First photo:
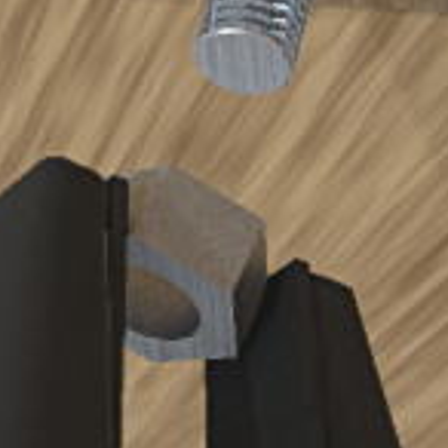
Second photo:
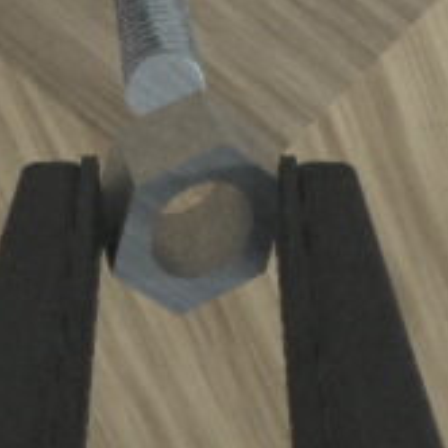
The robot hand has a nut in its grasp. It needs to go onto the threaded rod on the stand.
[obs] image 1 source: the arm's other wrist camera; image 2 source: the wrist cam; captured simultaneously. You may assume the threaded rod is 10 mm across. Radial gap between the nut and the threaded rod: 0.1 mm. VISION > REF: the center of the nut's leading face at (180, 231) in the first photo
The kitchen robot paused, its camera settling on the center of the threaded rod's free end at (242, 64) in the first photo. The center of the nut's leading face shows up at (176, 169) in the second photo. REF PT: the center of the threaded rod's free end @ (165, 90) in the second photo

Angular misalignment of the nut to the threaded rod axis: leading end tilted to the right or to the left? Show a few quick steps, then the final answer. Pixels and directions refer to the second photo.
Leading end at (176, 169)
10 mm back along its center line: (207, 242)
If it were straight, that would be at (190, 245)
The difference has a component of 17.8 px to the right
At about 10.78 px/mm, that's 17.8 / 10.78 = 1.7 mm
Its back end leans asin(1.7 / 10) = 10° that way, so its leading end points to the left
Answer: Left

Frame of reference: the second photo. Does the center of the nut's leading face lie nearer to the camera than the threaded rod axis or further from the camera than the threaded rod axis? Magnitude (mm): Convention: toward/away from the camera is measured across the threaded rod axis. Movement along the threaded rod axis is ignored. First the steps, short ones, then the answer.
The second photo: leading end at (176, 169), threaded rod at (165, 90)
The first photo: leading end at (180, 231), threaded rod at (242, 64)
Let g be the gap along the axis, d the offset away from the second photo's camera, and s the offset to the right in the second photo
s ≈ -0.3 mm
In the second photo it looks 7.4 mm out along the axis: 0.59 g + 0.81 d = 7.4
In the first photo it looks 15.9 mm out along the axis: 0.79 g - 0.57 d - 0.23 s = 15.9
Solving: g = 17.5 mm, d = -3.6 mm
Answer: 3.6 mm nearer
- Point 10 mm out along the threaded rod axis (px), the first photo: (218, 147)
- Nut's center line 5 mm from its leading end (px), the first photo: (158, 272)
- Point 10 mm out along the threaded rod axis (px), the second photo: (175, 148)
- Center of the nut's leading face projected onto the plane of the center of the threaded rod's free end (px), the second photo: (158, 65)
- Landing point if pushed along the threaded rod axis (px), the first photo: (225, 82)

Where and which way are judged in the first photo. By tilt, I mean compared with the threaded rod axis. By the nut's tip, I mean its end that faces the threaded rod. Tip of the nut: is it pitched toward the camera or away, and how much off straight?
Away, 5°
